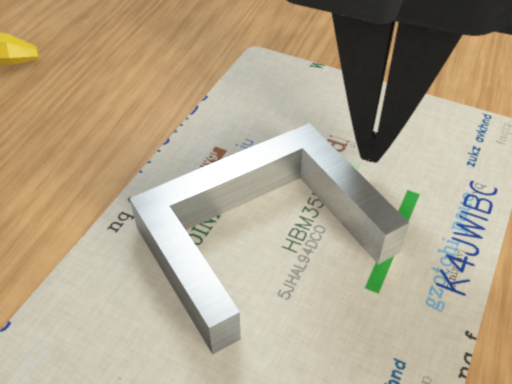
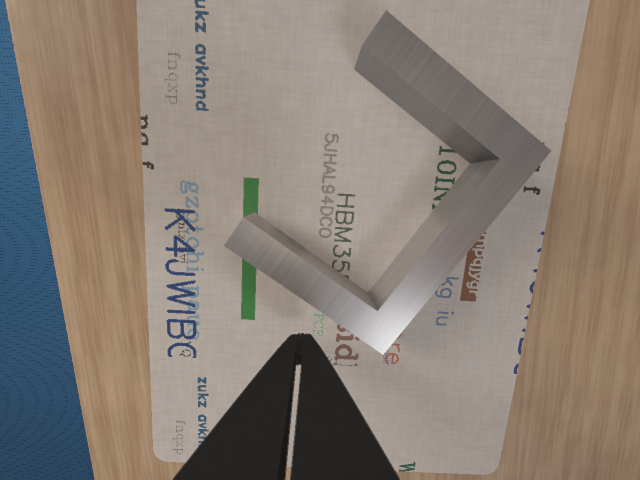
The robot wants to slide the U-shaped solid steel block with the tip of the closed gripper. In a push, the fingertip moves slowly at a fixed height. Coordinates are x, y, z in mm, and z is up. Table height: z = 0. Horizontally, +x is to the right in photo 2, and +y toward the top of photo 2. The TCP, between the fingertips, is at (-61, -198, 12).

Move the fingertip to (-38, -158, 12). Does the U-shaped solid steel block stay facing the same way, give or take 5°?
Yes

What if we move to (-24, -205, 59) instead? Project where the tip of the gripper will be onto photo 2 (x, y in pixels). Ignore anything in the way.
(395, 419)
